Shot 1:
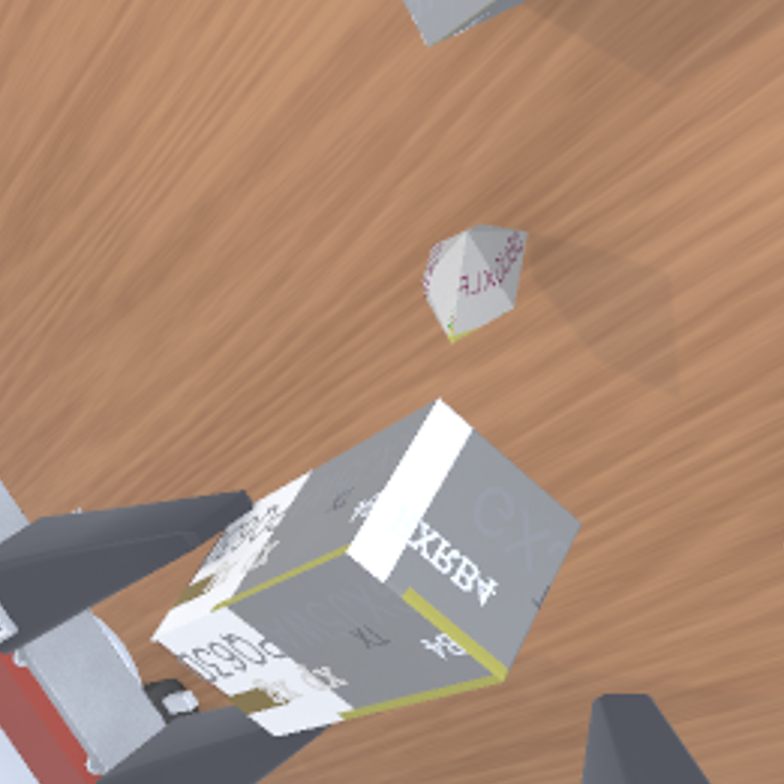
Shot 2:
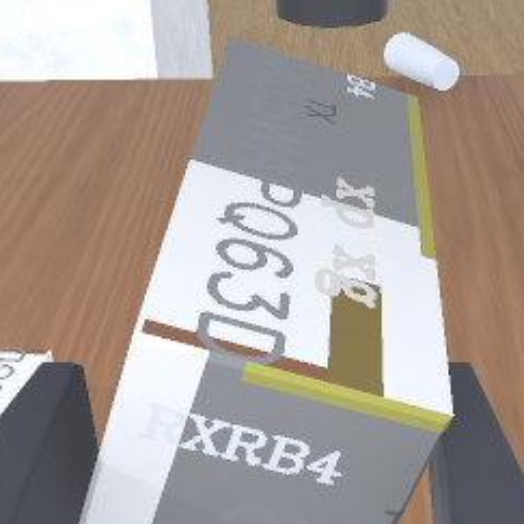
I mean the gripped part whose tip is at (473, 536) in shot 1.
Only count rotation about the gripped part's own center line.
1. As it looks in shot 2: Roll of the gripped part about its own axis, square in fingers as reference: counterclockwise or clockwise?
clockwise
